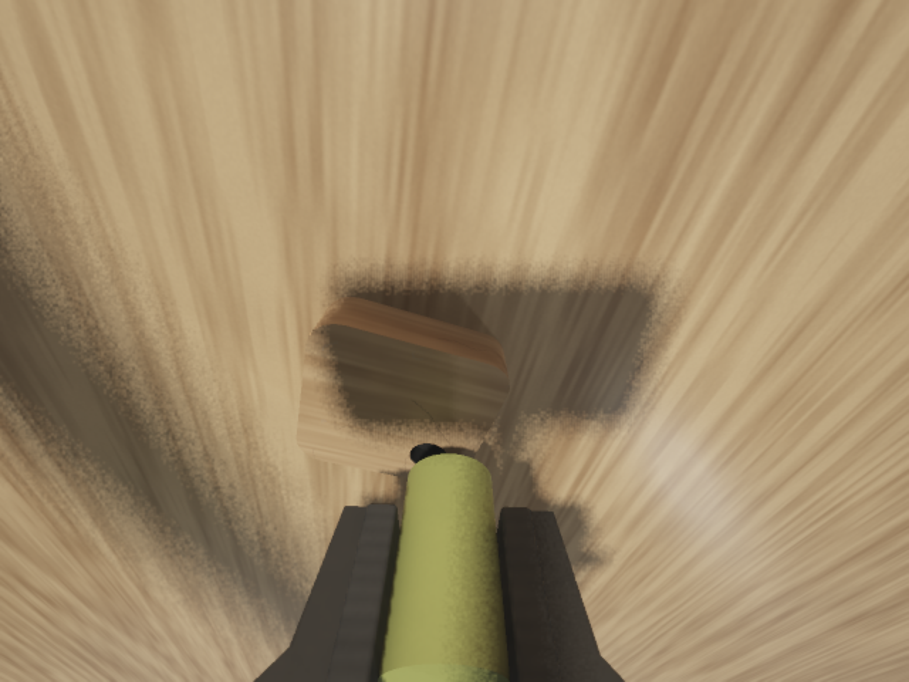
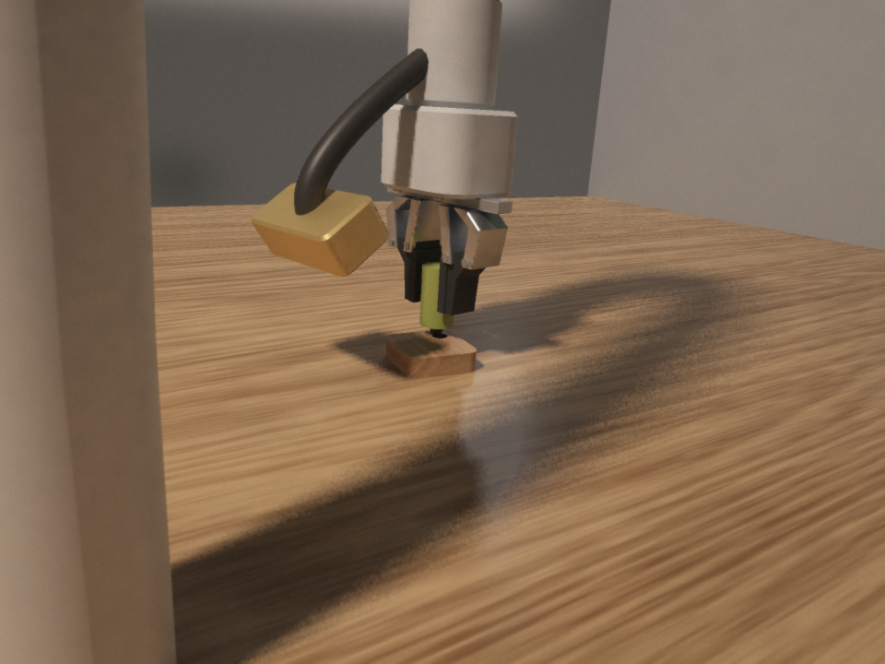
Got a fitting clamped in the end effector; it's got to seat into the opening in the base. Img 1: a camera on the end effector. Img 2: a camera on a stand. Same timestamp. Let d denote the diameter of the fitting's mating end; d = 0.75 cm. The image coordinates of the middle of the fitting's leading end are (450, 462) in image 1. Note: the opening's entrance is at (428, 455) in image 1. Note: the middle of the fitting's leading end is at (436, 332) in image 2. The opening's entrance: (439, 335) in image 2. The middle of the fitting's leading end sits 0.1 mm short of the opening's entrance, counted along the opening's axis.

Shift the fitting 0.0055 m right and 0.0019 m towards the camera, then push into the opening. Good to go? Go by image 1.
No. That move goes the wrong way. Move the fitting 0.0055 m left and 0.0019 m towards the camera. Then push it straight in.
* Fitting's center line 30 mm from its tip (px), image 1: (446, 607)
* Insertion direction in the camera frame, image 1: [0.01, -0.55, 0.84]
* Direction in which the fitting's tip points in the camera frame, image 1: [0.01, -0.55, 0.84]
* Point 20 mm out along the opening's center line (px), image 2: (441, 302)
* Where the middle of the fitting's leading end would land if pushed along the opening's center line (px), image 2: (436, 332)
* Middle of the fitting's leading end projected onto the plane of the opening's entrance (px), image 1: (450, 462)
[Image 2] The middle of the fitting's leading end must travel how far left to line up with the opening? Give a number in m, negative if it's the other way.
-0.0021
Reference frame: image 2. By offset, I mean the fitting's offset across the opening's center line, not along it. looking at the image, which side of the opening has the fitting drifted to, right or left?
left
